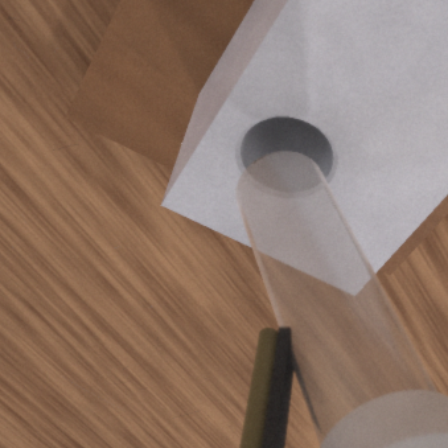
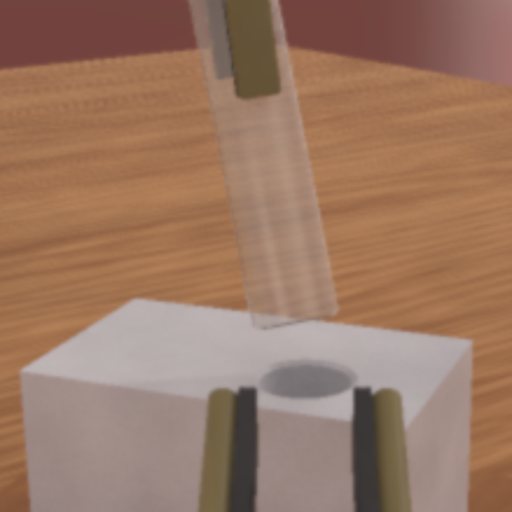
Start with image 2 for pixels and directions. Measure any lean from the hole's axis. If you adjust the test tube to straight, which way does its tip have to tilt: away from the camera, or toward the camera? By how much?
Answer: Away from the camera, 18 degrees
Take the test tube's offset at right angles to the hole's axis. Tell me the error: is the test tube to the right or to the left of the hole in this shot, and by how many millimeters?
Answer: To the left, 1.8 millimeters
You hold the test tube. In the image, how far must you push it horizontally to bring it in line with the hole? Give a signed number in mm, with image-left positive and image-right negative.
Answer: -1.8 mm
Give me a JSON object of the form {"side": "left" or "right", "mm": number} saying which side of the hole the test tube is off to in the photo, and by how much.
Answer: {"side": "left", "mm": 1.8}
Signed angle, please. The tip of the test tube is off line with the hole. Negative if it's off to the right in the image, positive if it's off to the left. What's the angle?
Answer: -10°
